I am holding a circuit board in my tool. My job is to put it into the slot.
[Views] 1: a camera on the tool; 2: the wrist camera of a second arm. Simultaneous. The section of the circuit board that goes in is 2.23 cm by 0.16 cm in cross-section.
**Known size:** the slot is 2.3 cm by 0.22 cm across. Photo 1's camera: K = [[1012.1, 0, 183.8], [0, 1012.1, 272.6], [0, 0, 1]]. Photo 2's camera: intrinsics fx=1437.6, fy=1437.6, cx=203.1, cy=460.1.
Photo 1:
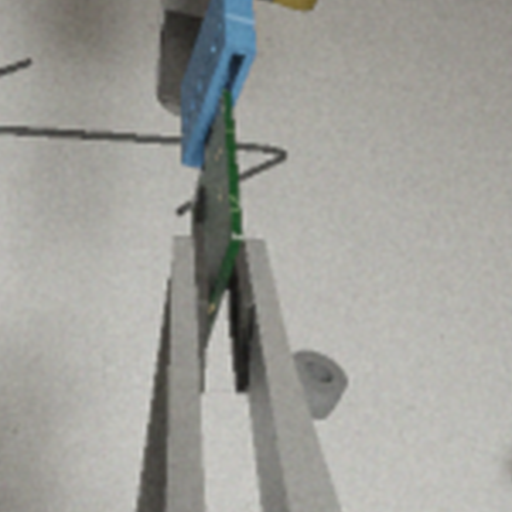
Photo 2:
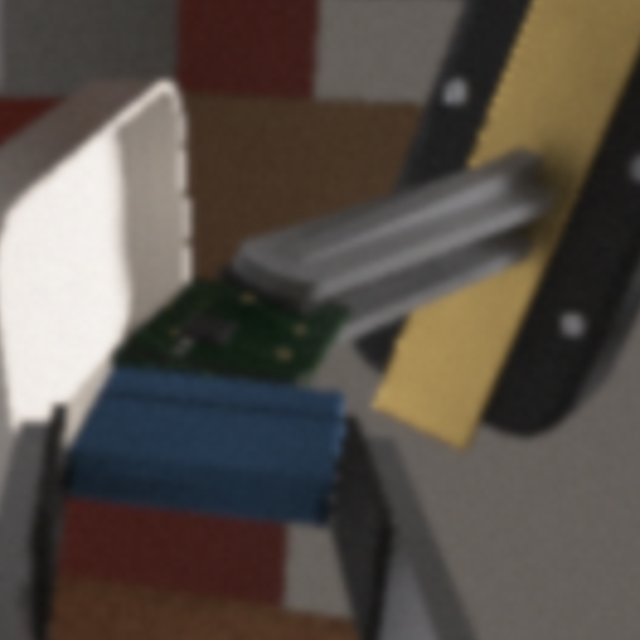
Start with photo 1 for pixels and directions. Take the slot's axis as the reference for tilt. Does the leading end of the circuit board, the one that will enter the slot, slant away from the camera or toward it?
away
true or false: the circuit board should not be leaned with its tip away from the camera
true
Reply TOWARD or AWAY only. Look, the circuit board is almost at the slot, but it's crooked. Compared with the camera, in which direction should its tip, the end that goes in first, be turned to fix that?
TOWARD
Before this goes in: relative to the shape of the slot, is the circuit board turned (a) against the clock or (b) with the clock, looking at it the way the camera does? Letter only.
a
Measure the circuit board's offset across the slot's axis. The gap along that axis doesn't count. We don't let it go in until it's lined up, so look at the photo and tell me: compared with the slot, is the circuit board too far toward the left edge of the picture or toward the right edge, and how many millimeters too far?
Toward the left edge, 1 mm
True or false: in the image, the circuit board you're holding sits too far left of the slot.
True
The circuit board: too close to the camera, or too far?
Too far
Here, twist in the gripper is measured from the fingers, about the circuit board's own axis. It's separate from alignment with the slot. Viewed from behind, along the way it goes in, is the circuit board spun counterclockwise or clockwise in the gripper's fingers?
clockwise
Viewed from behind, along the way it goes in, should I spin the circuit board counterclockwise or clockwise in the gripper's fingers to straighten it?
counterclockwise
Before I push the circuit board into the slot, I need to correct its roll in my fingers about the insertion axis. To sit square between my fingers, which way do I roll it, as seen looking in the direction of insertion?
Counterclockwise
